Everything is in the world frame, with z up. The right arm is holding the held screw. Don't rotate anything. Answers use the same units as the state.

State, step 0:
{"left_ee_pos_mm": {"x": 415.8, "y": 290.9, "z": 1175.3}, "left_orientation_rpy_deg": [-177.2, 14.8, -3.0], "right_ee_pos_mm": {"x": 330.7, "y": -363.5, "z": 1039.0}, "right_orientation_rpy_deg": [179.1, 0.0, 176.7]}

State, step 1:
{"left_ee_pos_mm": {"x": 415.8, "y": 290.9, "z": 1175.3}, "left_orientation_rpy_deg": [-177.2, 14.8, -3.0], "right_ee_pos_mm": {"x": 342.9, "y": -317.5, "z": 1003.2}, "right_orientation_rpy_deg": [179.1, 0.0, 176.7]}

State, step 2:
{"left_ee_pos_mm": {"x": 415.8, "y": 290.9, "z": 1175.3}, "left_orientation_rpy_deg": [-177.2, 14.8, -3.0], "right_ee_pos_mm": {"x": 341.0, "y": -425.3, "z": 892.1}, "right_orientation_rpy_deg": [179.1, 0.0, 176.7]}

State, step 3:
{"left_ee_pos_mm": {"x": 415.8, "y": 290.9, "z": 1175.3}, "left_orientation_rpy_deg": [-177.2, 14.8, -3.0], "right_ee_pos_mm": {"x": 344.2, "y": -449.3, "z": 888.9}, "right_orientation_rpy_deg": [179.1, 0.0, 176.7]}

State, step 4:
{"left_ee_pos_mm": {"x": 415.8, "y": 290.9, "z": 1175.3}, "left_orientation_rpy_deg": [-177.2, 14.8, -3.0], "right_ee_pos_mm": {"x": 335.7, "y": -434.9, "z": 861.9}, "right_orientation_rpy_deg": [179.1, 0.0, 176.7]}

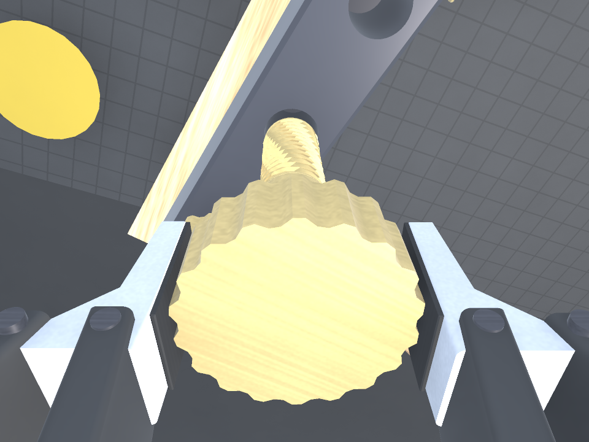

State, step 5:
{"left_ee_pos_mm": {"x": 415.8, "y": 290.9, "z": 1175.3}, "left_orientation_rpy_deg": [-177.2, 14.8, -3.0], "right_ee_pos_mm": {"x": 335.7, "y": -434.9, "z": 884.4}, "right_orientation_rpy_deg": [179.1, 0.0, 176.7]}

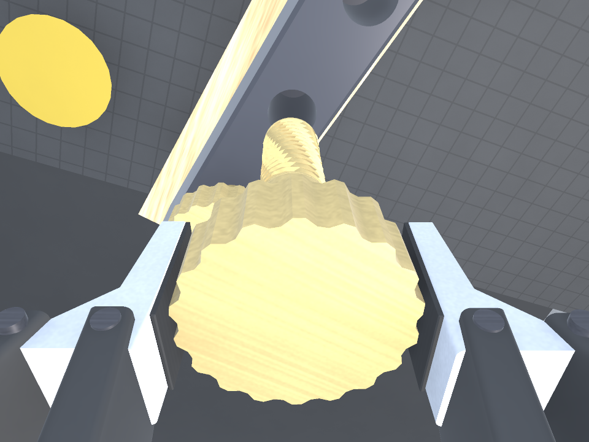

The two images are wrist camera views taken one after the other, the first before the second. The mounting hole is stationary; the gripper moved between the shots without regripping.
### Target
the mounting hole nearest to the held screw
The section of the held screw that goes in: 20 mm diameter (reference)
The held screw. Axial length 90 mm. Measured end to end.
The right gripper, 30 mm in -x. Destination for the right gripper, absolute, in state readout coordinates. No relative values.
{"x": 305.7, "y": -434.9, "z": 884.4}
